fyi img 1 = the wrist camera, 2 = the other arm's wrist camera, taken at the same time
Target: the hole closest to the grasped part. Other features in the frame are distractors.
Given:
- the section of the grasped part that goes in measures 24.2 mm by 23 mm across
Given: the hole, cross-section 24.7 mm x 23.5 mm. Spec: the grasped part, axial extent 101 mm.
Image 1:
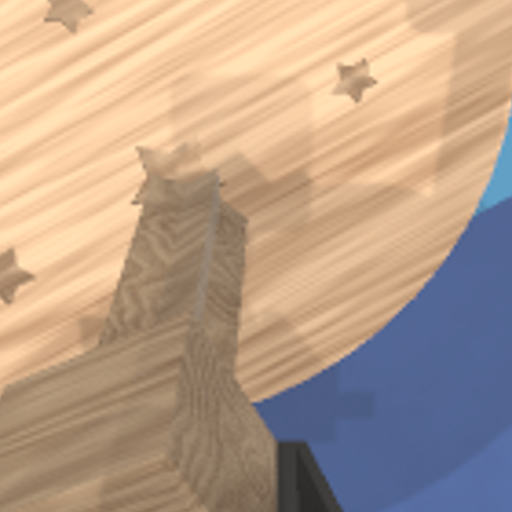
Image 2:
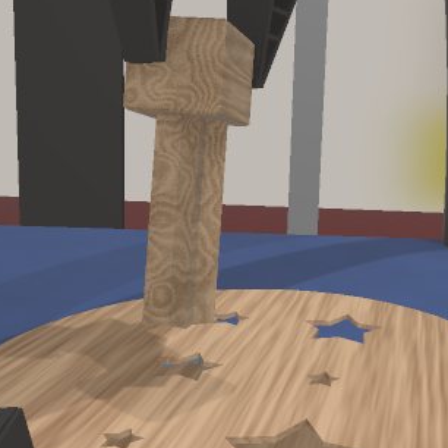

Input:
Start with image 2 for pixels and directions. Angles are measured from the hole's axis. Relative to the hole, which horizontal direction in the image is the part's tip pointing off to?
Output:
Left
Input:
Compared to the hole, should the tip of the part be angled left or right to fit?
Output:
Right.
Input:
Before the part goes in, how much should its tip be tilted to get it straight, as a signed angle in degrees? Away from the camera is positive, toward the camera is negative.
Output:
+10°
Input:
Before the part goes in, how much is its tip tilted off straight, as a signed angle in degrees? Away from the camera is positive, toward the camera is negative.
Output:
-10°
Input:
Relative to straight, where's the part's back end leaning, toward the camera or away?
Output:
It's leaning away from the camera.
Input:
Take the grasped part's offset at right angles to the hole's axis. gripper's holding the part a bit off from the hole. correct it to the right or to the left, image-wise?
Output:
to the right
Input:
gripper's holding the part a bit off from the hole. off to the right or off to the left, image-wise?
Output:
to the left
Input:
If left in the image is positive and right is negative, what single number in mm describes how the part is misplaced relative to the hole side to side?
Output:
+4 mm
